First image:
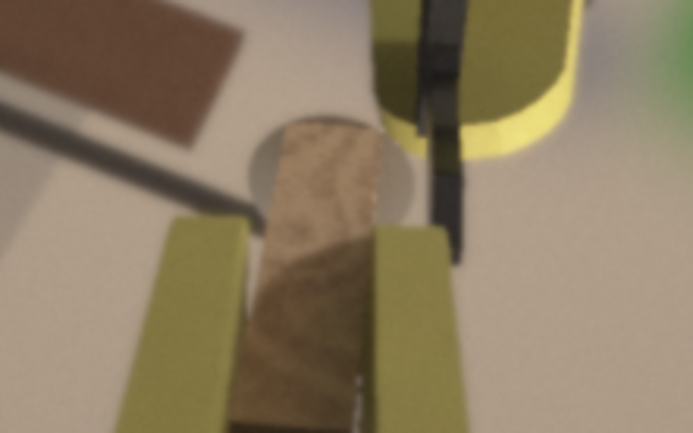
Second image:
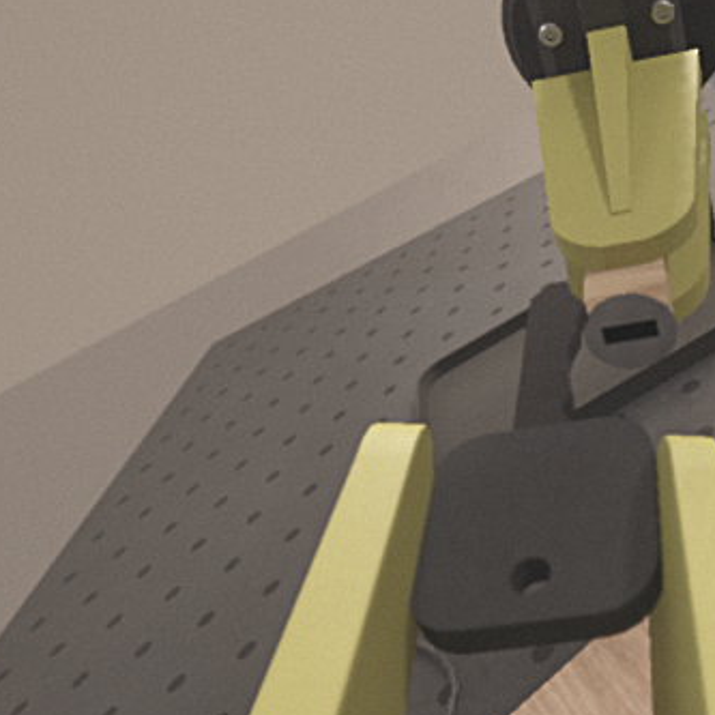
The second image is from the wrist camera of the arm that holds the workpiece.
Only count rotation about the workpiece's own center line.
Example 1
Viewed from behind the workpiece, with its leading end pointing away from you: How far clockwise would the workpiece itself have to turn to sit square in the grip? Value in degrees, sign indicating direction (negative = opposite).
15.9
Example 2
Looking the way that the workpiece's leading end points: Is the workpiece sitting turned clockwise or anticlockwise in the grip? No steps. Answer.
anticlockwise
